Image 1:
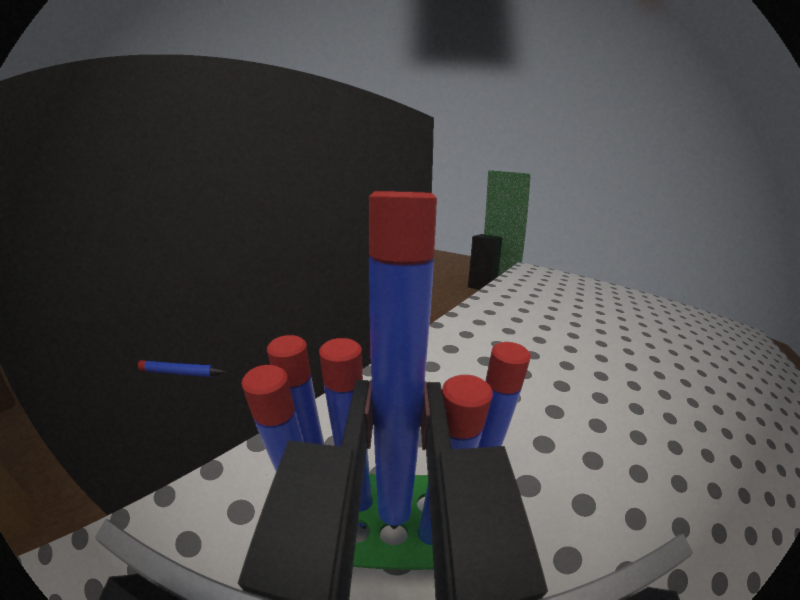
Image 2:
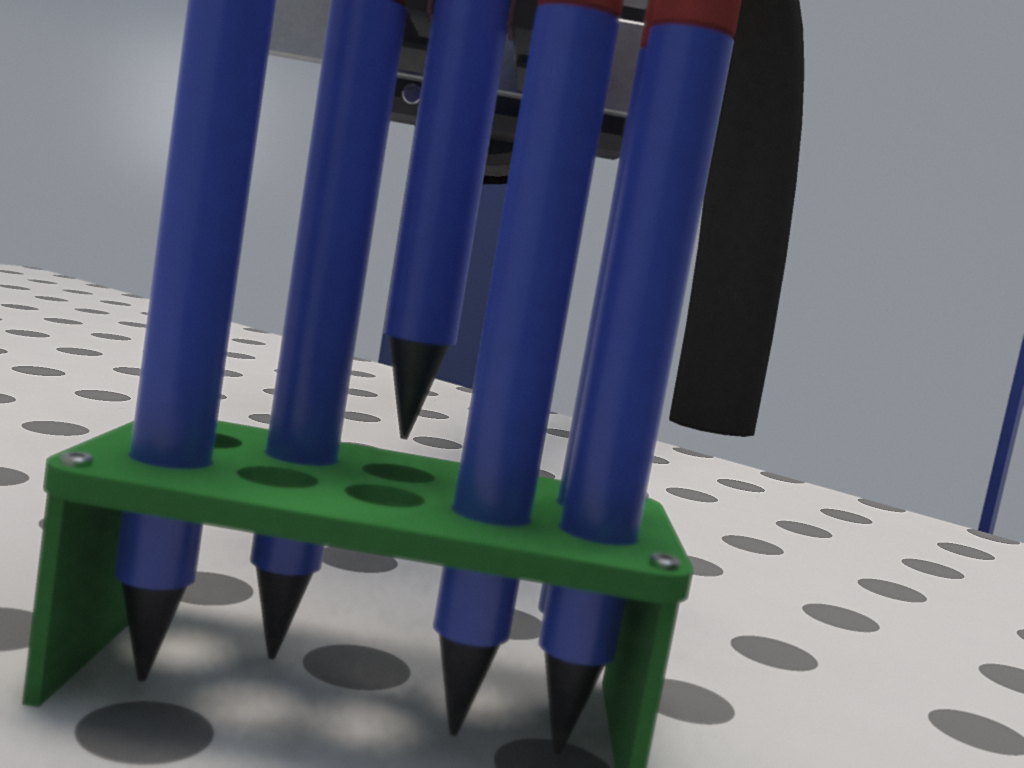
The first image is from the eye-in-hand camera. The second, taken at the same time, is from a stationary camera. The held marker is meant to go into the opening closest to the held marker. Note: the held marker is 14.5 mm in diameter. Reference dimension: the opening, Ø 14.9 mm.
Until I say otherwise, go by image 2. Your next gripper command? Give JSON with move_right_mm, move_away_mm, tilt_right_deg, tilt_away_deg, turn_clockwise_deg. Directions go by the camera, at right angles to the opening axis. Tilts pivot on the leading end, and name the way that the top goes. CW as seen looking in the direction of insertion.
{"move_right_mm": 0.1, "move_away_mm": -0.1, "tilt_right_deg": 0, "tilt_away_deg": 0, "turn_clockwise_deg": 0}
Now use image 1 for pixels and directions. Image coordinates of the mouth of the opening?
[393, 533]
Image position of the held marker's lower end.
[394, 528]
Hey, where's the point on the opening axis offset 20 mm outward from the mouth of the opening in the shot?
[394, 518]
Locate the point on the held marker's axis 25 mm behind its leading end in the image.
[394, 507]
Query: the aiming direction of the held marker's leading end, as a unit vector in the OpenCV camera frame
[-0.02, 0.93, 0.36]
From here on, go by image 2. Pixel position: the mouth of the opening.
[398, 472]
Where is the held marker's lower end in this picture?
[403, 438]
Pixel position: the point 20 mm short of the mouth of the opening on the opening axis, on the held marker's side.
[414, 376]
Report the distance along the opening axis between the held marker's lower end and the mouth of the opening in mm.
7 mm
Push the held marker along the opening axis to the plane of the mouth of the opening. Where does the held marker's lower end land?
[398, 472]
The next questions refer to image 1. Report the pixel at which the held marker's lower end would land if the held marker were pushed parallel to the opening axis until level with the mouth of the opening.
[393, 533]
